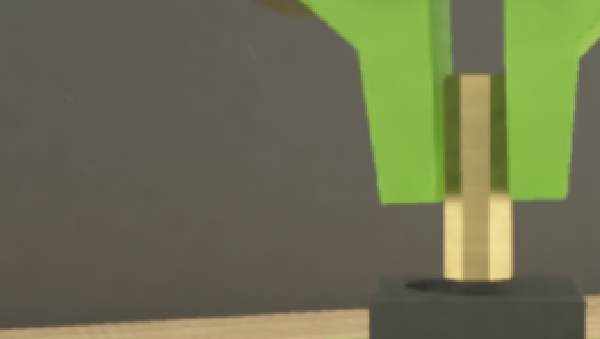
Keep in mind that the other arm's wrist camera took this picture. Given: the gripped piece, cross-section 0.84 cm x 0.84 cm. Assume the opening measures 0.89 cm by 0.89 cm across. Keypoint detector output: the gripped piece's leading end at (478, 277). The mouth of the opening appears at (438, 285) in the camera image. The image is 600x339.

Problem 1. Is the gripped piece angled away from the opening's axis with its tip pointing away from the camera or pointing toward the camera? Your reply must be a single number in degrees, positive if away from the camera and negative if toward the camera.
-3
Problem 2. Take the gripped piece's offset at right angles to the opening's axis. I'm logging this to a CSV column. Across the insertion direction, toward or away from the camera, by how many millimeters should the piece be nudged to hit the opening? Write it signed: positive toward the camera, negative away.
-4.9
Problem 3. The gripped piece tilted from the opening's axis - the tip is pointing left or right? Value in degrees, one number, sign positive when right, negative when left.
0
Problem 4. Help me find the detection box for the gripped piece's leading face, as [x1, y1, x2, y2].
[445, 273, 511, 282]
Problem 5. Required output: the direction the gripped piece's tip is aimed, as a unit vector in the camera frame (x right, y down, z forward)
[0.00, 0.99, 0.13]
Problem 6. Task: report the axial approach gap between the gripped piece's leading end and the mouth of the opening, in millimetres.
1.9 mm
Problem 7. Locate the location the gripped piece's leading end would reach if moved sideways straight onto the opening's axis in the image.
(437, 271)
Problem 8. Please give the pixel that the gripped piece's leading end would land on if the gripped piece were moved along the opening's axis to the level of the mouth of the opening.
(478, 292)
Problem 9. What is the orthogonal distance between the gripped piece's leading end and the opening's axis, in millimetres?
7.3 mm
